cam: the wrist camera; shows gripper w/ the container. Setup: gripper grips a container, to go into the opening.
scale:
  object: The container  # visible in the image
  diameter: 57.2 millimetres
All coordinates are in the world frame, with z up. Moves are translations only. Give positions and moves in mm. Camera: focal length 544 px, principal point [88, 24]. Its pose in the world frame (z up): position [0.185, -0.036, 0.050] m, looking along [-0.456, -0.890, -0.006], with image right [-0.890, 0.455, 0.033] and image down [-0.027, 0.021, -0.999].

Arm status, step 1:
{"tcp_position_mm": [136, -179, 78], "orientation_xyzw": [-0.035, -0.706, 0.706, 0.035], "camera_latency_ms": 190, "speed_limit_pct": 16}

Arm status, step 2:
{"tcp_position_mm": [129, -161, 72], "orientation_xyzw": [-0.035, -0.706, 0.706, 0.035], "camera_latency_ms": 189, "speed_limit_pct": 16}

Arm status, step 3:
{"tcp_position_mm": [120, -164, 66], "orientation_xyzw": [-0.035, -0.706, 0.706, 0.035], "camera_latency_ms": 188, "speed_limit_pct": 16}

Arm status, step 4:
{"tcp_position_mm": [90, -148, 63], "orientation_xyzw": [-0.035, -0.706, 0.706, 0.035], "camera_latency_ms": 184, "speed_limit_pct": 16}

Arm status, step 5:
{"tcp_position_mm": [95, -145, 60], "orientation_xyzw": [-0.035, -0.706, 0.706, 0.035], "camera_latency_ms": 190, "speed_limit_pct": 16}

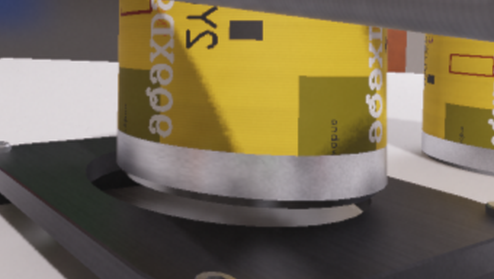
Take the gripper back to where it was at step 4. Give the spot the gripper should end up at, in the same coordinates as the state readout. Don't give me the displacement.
[90, -148, 63]
